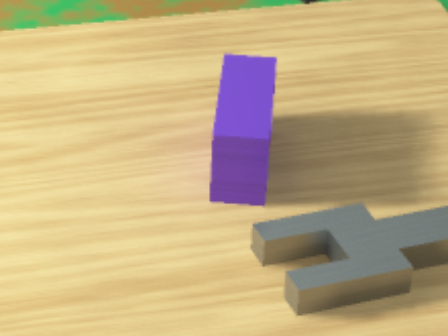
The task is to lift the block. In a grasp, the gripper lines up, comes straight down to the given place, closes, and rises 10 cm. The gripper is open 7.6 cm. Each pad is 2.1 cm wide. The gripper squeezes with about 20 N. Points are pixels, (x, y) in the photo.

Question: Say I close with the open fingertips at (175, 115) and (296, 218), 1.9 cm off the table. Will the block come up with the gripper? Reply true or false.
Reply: false
